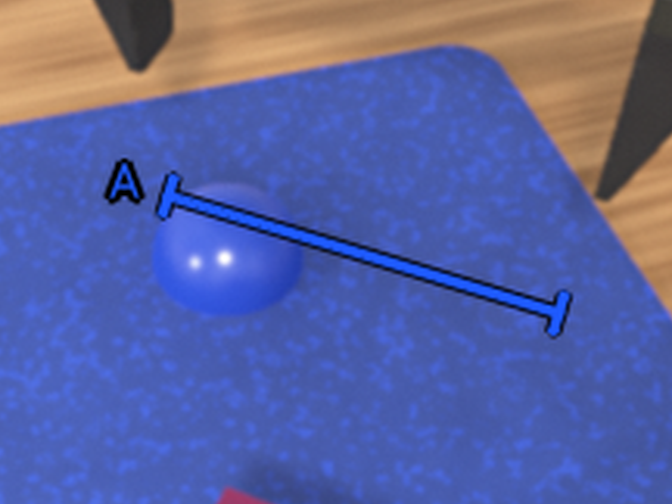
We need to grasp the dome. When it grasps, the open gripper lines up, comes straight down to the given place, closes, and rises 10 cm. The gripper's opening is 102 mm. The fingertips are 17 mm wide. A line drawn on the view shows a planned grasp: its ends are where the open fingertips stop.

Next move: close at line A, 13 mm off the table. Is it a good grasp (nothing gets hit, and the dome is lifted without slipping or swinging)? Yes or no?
No
